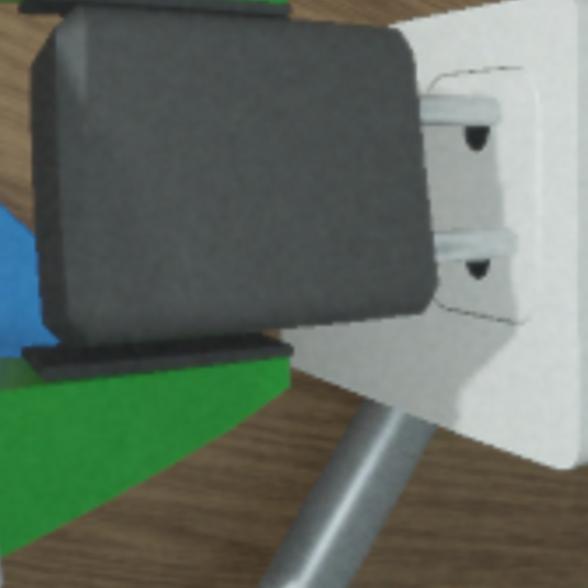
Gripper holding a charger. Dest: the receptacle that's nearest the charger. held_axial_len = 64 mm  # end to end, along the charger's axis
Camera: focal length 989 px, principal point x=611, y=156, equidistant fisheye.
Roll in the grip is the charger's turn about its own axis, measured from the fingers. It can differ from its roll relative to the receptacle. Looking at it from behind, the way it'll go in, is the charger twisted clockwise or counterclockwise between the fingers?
counterclockwise

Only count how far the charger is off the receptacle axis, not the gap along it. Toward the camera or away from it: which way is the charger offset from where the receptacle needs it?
Toward

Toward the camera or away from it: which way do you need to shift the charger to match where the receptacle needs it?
Away

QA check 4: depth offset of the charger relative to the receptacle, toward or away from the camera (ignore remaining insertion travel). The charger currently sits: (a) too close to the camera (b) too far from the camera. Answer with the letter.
a

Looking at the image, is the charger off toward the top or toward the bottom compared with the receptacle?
It's off toward the top of the image.

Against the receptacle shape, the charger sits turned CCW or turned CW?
CCW

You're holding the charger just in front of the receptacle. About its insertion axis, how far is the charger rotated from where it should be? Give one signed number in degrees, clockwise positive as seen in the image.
-11°

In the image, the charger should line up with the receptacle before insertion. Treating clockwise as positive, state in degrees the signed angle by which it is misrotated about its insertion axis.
-11°
